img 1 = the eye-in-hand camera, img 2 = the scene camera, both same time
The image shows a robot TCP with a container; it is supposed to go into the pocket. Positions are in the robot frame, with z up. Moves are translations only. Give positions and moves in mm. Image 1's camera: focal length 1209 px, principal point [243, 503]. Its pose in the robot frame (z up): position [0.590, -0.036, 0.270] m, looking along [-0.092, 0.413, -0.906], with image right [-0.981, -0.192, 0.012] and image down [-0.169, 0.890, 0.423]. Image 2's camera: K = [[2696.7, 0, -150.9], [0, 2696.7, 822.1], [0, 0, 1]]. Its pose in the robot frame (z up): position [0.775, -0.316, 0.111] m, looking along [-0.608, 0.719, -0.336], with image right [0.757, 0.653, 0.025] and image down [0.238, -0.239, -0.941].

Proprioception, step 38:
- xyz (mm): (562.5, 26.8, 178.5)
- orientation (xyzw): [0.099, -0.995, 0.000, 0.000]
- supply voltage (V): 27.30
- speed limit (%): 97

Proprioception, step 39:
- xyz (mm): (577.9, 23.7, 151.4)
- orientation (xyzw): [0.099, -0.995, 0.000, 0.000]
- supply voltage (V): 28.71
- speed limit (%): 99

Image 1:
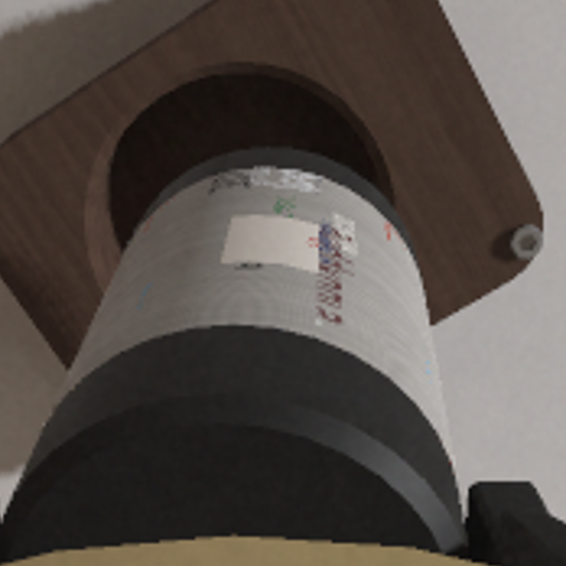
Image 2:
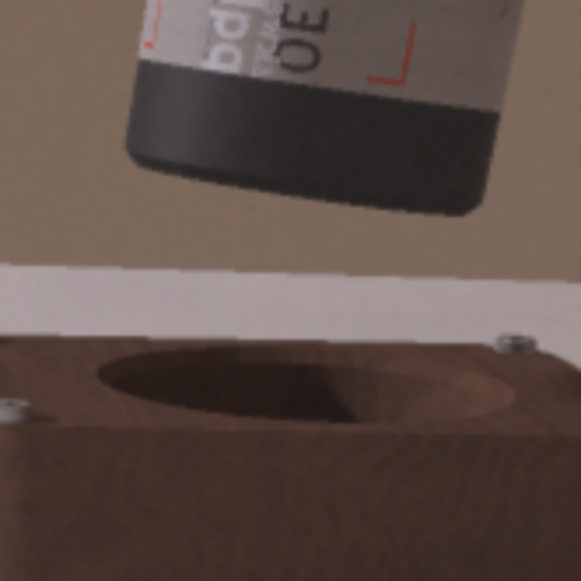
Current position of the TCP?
(577.9, 23.7, 151.4)

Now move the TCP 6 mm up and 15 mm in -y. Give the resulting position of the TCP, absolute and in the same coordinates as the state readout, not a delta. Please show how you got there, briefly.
Now at (577.9, 23.7, 151.4)
Move by (0.0, -15.0, 6.0)
x: 577.9 + 0.0 = 577.9
y: 23.7 - 15.0 = 8.7
z: 151.4 + 6.0 = 157.4
Final answer: (577.9, 8.7, 157.4)
